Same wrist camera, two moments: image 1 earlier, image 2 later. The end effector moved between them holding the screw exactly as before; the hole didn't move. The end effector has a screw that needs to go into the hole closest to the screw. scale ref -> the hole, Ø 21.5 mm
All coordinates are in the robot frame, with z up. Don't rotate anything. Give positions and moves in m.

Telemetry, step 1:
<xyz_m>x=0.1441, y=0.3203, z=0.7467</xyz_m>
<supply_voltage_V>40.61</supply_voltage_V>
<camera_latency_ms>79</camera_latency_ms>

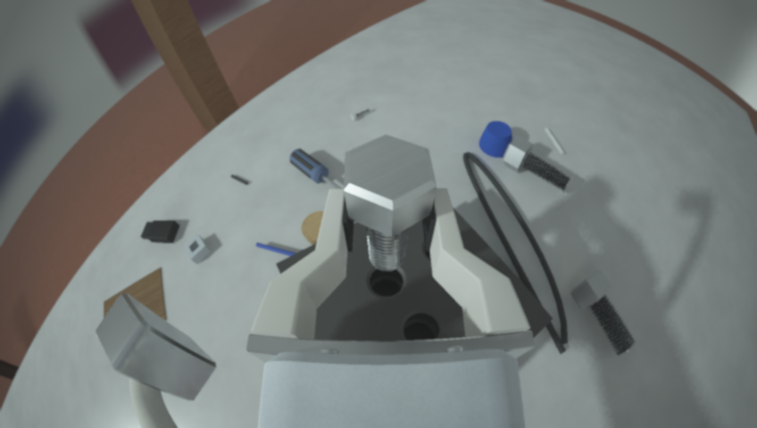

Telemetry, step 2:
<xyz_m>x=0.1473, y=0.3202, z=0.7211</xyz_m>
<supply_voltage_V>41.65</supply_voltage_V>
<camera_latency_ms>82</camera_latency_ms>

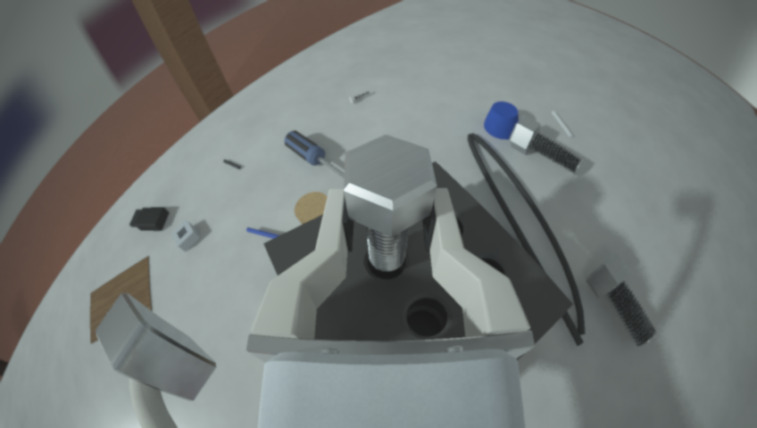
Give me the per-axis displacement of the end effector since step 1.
x=0.0032, y=-0.0001, z=-0.0256

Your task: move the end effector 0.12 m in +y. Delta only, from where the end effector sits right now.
x=0.0000, y=0.1200, z=0.0000
